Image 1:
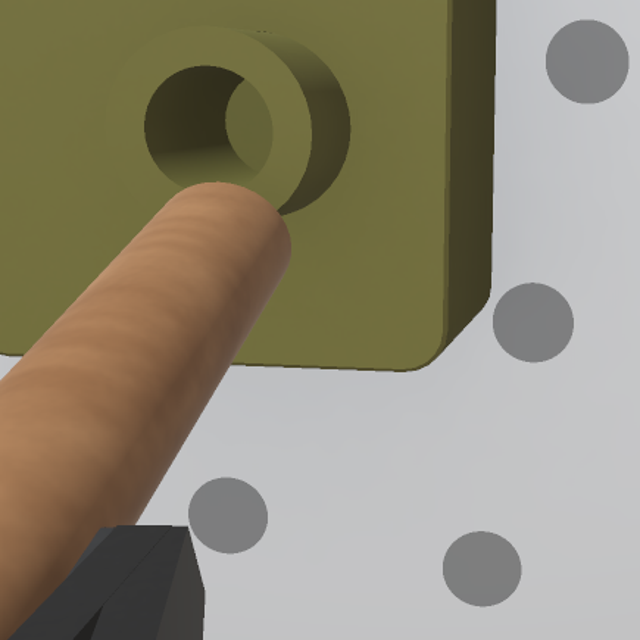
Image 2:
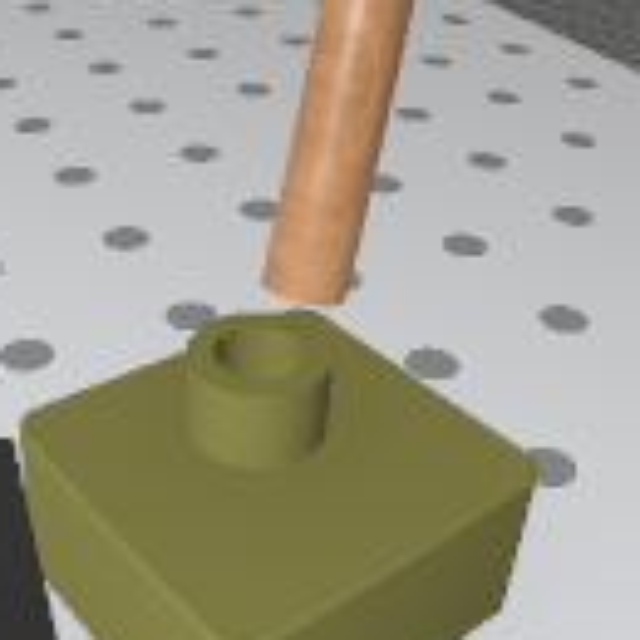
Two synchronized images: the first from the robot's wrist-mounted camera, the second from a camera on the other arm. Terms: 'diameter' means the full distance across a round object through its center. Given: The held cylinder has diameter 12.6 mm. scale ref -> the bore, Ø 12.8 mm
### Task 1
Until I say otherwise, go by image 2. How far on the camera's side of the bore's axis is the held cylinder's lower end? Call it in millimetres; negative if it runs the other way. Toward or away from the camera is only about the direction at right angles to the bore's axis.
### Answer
-9.5
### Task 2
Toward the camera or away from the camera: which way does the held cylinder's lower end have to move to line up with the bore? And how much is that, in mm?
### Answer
9.5 mm toward
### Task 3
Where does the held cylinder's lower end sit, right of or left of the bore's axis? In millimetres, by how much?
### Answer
5.6 mm right
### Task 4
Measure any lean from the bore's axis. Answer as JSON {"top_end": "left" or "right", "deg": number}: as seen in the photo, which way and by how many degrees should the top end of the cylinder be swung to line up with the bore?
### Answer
{"top_end": "left", "deg": 8.5}
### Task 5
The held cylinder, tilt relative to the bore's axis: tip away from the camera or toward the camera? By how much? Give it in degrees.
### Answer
14.3° toward
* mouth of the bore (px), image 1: [208, 130]
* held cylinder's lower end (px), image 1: [224, 242]
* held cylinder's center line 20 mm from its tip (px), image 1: [147, 344]
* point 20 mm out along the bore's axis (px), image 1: [104, 141]
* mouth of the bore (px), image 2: [259, 352]
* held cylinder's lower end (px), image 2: [303, 290]
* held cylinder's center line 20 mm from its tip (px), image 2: [333, 156]
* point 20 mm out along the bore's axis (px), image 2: [266, 226]
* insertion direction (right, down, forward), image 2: [-0.03, 0.91, 0.42]
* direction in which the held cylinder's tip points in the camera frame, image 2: [-0.20, 0.96, 0.19]
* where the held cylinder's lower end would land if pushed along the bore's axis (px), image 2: [301, 317]
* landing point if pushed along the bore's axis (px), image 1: [243, 236]
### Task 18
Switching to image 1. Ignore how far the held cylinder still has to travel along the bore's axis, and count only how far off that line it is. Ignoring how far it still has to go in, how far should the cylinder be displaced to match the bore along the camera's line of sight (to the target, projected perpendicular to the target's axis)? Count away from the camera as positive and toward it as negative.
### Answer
+0.6 mm
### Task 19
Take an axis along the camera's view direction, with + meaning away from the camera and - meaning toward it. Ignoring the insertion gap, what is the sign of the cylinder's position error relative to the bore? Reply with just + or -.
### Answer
-
